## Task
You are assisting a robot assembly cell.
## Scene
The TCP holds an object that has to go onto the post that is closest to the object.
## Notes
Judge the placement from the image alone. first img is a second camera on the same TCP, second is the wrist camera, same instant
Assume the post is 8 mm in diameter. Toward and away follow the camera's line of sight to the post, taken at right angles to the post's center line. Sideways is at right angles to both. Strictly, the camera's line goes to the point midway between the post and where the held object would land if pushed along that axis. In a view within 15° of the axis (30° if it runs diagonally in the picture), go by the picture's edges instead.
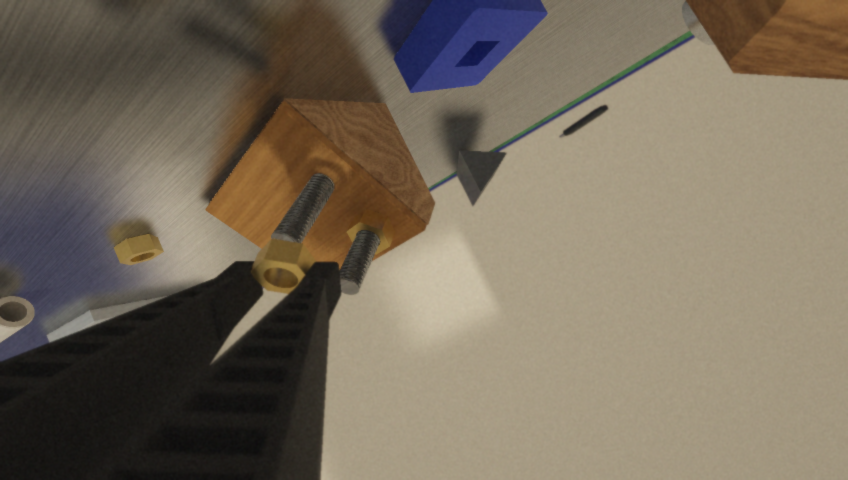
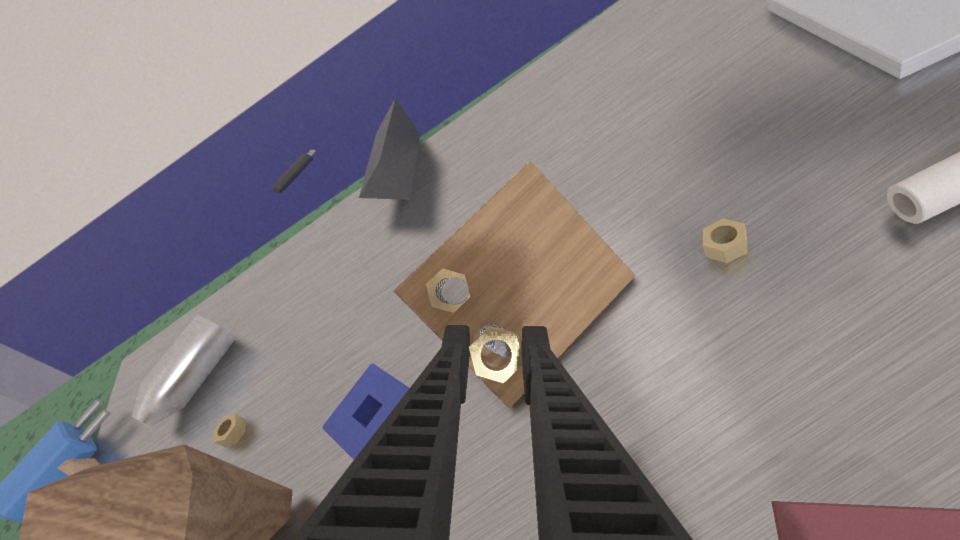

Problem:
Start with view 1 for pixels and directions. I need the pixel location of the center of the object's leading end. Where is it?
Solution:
(288, 256)

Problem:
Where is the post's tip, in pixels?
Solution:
(283, 243)

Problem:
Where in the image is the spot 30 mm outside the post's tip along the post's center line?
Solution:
(219, 342)

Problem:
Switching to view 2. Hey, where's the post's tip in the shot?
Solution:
(507, 344)

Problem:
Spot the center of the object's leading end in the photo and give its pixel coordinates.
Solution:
(496, 352)

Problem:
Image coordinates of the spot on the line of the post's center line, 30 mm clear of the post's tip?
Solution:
(537, 359)

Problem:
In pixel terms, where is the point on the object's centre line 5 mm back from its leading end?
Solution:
(496, 354)

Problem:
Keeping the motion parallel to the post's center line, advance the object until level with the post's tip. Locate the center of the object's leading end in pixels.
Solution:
(492, 349)

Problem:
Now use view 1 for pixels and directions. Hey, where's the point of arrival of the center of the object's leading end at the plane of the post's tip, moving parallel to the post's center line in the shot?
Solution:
(297, 242)

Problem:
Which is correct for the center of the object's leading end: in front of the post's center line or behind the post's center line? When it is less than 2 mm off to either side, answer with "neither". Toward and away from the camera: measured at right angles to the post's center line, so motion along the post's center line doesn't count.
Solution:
in front

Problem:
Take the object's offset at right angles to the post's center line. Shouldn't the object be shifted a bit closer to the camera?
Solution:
No

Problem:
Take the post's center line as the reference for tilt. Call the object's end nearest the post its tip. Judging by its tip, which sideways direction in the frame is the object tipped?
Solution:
Left

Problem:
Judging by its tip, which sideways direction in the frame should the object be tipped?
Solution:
Right

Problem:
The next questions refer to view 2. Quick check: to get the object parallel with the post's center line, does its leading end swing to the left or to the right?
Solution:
left

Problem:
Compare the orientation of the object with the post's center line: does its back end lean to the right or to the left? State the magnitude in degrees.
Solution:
left, 12 degrees
